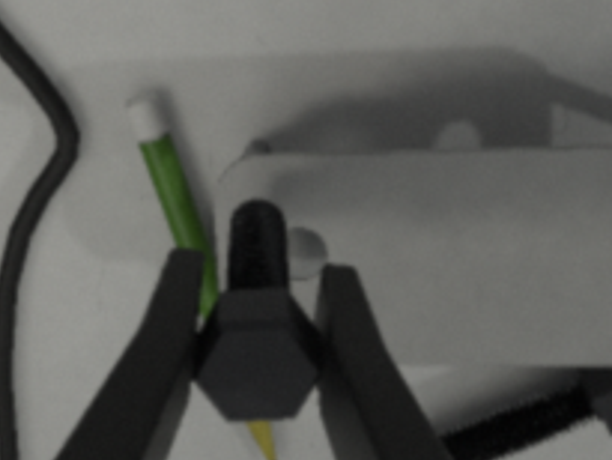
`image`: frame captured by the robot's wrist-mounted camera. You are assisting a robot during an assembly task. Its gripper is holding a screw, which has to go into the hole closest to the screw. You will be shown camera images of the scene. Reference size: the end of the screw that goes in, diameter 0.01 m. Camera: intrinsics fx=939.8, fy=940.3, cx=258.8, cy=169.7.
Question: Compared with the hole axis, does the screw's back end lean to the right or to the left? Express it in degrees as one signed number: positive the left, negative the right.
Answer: -8
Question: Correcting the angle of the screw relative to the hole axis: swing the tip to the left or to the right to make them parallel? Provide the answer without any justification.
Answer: right
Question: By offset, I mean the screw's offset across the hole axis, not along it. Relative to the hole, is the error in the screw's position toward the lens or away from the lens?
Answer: Toward the lens
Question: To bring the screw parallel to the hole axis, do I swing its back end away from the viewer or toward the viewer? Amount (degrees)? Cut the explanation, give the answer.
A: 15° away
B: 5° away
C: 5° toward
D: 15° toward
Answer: C
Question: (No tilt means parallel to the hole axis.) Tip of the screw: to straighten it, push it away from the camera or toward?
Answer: Away
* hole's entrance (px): (299, 254)
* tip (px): (257, 223)
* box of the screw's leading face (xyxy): [230, 198, 285, 248]
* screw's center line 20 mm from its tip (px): (257, 280)
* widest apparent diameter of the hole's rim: 58 px
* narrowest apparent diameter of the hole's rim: 53 px
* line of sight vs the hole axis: 21°
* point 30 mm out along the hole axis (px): (284, 324)
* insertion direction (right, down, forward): [0.11, -0.27, 0.96]
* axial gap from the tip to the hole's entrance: 9 mm
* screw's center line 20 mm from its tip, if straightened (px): (242, 266)
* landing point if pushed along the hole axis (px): (263, 206)
